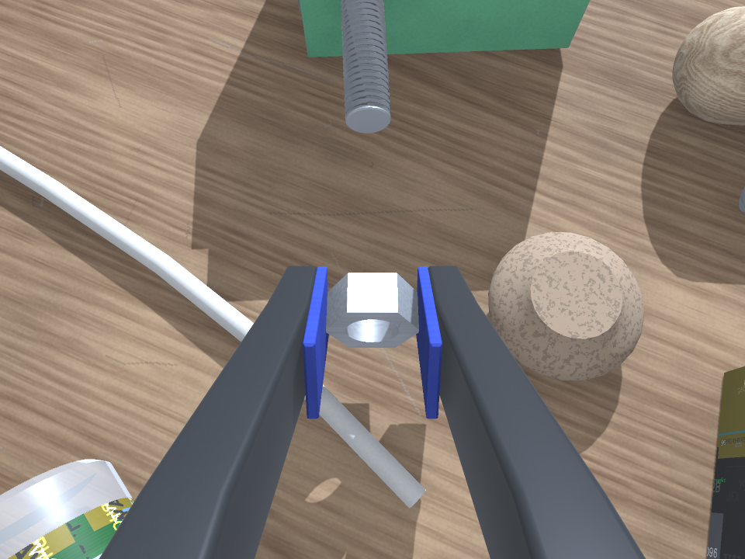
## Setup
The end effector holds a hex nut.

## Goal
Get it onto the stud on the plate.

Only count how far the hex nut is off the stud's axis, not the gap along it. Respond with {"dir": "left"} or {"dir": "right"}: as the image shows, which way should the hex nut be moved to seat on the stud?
{"dir": "right"}

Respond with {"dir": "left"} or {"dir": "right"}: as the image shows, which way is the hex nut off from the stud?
{"dir": "left"}

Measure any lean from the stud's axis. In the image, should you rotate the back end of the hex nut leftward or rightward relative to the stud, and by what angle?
Rightward, 2.4°

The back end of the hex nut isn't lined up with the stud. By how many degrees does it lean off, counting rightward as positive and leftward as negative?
-2.4°

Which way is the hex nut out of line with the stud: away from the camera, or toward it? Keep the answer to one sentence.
It is out of line away from the camera.

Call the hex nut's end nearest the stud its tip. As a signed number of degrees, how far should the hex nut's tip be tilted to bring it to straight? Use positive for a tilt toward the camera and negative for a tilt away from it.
+11.2°

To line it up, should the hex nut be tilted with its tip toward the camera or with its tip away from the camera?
Tilt it 11.2° with its tip toward the camera.
